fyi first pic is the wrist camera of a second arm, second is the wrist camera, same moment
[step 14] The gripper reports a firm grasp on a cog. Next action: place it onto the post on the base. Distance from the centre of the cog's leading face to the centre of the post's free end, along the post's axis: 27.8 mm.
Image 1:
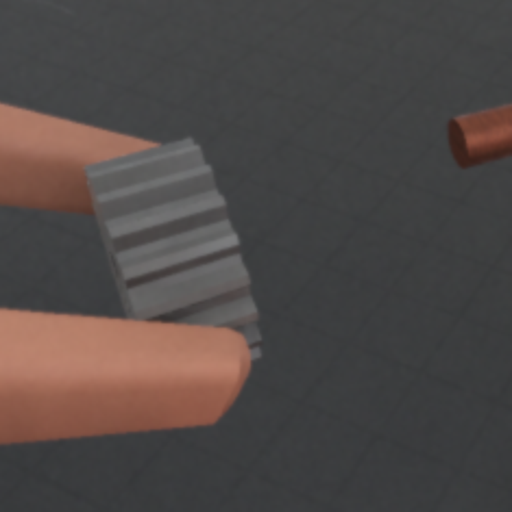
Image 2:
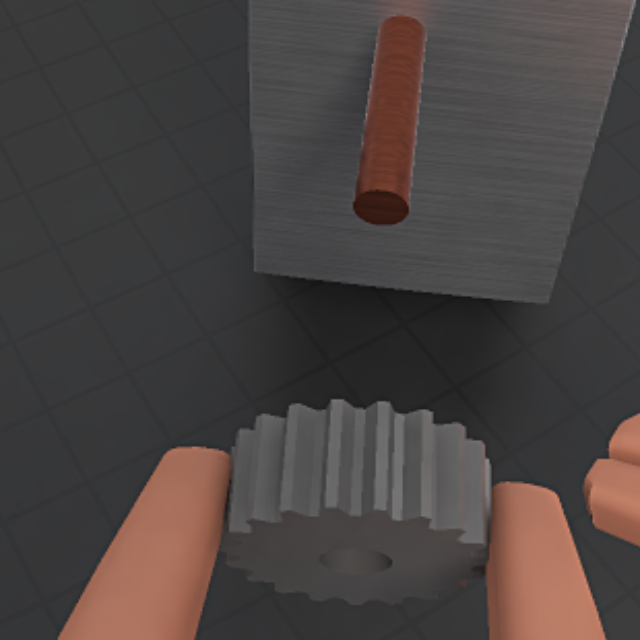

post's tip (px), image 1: [457, 143]
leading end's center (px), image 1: [222, 249]
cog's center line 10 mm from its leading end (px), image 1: [126, 279]
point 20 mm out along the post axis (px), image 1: [287, 186]
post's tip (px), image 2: [380, 208]
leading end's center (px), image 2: [360, 461]
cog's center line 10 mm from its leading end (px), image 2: [355, 555]
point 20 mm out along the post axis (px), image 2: [362, 364]
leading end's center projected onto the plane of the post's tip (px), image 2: [384, 240]
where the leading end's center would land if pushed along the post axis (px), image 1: [459, 185]
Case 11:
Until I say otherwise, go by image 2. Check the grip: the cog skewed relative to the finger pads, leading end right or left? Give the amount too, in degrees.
left, 3 deg
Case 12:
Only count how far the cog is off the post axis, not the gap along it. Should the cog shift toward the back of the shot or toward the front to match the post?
Toward the front
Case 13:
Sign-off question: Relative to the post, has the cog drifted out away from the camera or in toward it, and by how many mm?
Out away from the camera, 6 mm
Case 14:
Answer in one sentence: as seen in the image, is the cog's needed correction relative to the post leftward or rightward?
Its needed correction is leftward.
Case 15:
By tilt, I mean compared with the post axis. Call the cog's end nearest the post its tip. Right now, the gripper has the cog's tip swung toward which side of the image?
Left
